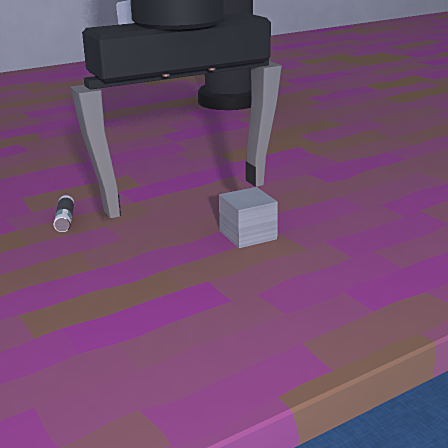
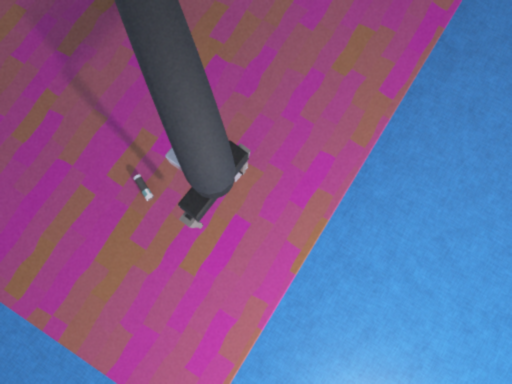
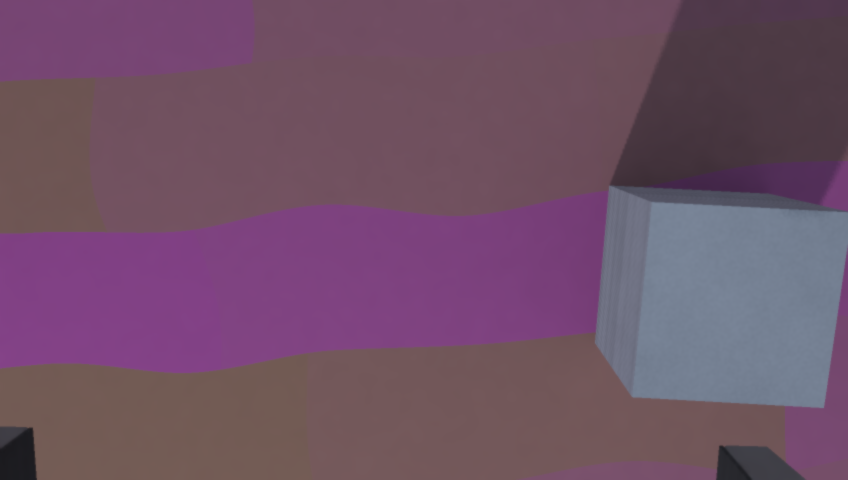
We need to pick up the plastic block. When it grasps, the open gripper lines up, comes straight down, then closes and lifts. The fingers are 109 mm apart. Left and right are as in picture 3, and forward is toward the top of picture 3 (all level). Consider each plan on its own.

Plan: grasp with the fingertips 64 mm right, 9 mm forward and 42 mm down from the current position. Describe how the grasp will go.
It's held firmly, and lifts cleanly.

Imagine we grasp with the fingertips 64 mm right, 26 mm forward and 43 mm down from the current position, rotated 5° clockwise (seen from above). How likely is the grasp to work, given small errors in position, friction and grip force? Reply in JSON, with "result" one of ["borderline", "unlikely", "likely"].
{"result": "likely"}

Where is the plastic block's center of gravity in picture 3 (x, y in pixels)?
(706, 286)

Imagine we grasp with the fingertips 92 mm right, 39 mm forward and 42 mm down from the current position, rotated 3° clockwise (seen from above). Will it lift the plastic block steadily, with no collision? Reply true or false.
false

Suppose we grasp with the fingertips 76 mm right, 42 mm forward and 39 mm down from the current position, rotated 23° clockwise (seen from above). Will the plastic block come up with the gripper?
No.

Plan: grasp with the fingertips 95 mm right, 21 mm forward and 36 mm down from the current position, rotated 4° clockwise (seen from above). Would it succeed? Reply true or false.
true

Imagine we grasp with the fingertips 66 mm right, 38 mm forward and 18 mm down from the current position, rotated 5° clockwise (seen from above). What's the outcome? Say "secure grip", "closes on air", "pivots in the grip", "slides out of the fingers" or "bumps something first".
closes on air

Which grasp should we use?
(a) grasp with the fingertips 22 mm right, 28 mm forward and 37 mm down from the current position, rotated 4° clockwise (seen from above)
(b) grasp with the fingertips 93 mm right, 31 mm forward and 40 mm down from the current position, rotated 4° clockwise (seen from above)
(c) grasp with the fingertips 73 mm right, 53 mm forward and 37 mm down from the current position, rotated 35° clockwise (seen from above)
(b)

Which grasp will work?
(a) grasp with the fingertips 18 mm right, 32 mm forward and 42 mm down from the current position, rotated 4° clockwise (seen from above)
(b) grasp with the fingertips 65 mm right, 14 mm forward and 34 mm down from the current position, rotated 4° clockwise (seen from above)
(b)

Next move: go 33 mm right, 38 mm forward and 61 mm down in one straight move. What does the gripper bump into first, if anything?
The plastic block
